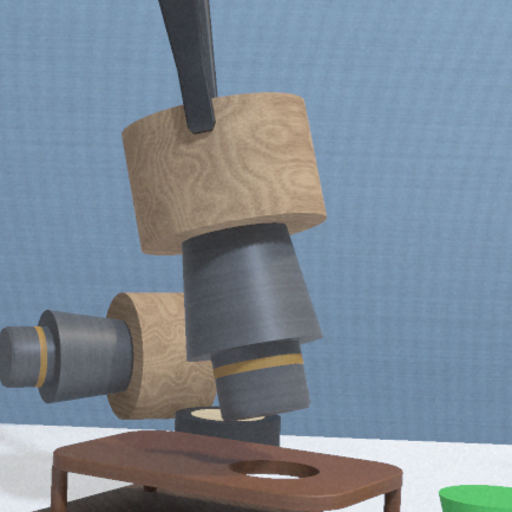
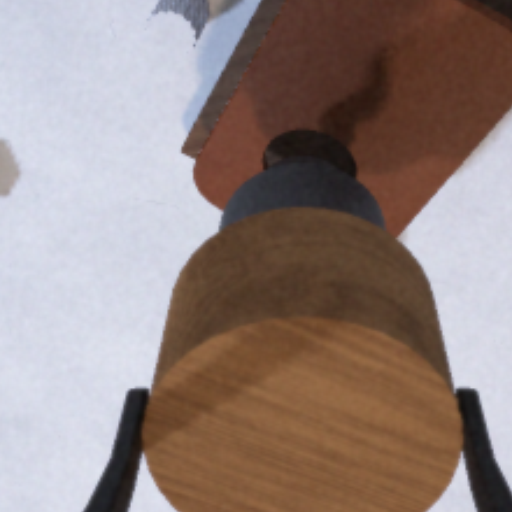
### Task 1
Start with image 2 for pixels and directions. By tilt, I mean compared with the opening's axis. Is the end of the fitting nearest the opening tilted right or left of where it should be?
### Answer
left
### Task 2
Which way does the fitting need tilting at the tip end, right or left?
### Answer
Right
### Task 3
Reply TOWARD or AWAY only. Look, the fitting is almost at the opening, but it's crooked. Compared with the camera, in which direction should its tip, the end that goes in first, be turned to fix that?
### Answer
TOWARD
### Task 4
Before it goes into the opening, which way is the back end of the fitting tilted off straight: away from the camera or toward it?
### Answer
The back end is tilted 15° toward the camera.
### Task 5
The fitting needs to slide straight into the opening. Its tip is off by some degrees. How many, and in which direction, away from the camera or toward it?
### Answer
15 degrees, away from the camera.
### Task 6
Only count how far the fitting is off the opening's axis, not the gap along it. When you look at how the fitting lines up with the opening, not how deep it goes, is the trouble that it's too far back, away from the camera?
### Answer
No
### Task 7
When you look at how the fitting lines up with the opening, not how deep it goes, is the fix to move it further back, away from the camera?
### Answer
Yes
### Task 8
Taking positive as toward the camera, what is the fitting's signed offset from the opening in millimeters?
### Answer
+2.7 mm
